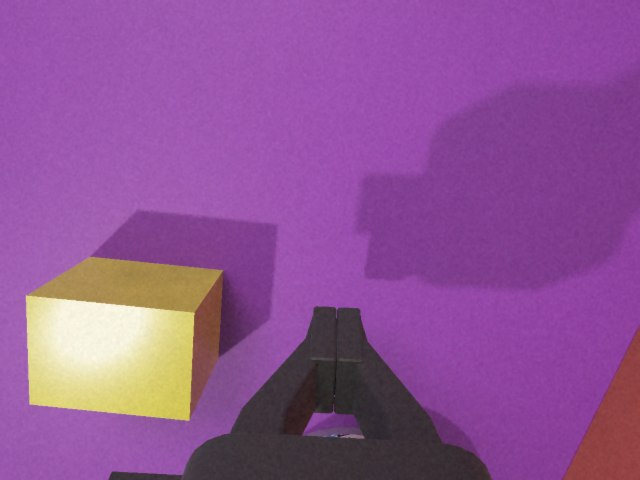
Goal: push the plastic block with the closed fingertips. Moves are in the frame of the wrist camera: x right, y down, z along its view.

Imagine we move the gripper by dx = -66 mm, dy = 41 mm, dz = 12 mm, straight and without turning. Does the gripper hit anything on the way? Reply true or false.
true

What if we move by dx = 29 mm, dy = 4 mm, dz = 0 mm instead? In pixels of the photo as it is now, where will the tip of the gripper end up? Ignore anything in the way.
(424, 345)

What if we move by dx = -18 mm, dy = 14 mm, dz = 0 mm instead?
(281, 373)
